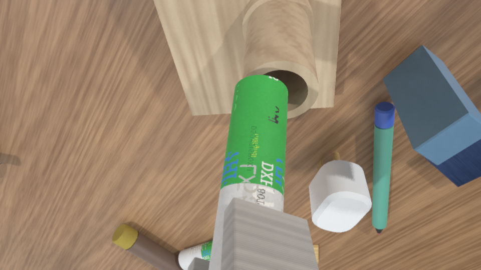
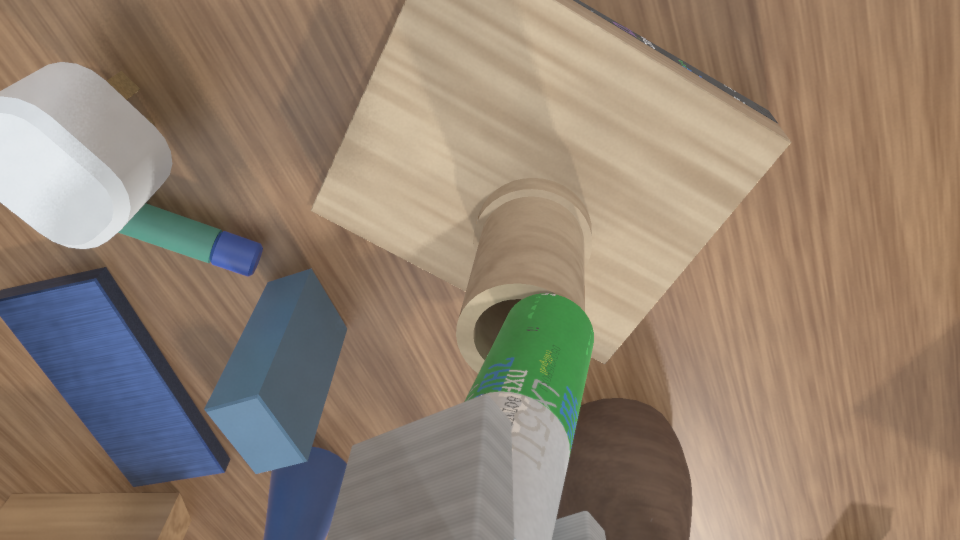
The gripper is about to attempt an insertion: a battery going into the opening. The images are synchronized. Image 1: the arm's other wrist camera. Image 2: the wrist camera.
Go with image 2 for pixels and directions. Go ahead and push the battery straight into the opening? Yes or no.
No. Tilt the battery's tail end 7 degrees to the right and 8 degrees away from the viewer, pivoting on its leading end. Move the battery 6 mm to the left and 4 mm away from the viewer. Then push it straight in.
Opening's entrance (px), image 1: (279, 92)
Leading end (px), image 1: (261, 91)
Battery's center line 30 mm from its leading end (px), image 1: (253, 170)
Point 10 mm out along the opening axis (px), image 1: (280, 112)
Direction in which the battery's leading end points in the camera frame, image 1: [0.11, -0.84, 0.52]
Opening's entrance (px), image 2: (519, 338)
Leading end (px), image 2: (548, 334)
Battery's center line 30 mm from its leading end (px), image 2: (520, 415)
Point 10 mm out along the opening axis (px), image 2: (516, 368)
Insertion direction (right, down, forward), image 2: [0.13, -0.50, 0.86]
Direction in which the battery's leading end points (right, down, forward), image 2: [0.25, -0.35, 0.90]
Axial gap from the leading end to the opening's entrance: 3 mm
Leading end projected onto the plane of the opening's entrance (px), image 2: (549, 325)
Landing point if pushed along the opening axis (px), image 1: (261, 86)
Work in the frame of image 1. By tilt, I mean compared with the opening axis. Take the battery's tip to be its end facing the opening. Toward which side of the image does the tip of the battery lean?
Right
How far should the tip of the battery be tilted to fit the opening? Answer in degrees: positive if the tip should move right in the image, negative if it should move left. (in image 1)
-3°
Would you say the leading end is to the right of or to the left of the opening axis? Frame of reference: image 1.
Left
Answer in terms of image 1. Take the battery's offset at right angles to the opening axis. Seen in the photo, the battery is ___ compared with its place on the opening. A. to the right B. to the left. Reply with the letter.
B
